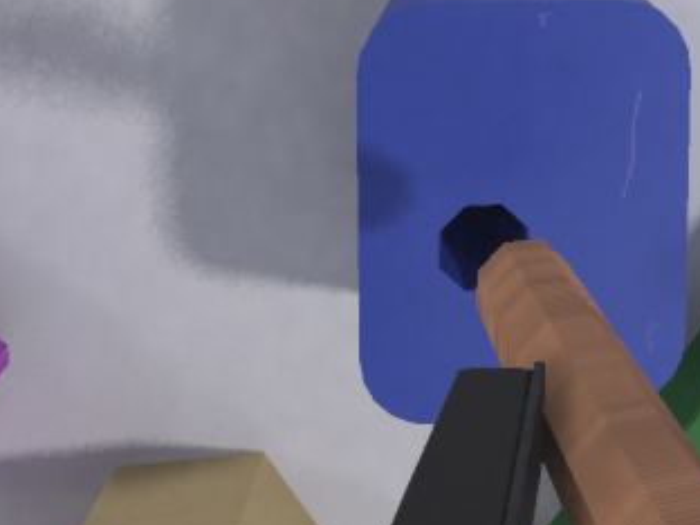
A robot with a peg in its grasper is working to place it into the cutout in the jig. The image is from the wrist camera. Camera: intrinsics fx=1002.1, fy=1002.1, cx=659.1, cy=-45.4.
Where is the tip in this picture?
(521,282)
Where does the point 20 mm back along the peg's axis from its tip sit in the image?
(570,371)
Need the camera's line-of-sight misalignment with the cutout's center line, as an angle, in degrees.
21.6°
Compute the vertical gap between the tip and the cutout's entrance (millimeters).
20.3 mm
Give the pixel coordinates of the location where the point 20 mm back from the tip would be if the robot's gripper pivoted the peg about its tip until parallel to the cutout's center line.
(532,374)
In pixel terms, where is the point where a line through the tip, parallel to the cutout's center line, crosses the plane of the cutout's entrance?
(513,217)
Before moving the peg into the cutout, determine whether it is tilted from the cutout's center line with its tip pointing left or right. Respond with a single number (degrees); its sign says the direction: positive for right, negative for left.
-10.1
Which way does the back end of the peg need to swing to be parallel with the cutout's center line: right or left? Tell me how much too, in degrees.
left, 10.1°
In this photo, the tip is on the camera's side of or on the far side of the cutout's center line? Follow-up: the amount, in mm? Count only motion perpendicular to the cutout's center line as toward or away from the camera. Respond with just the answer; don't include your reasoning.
camera's side, 3.5 mm
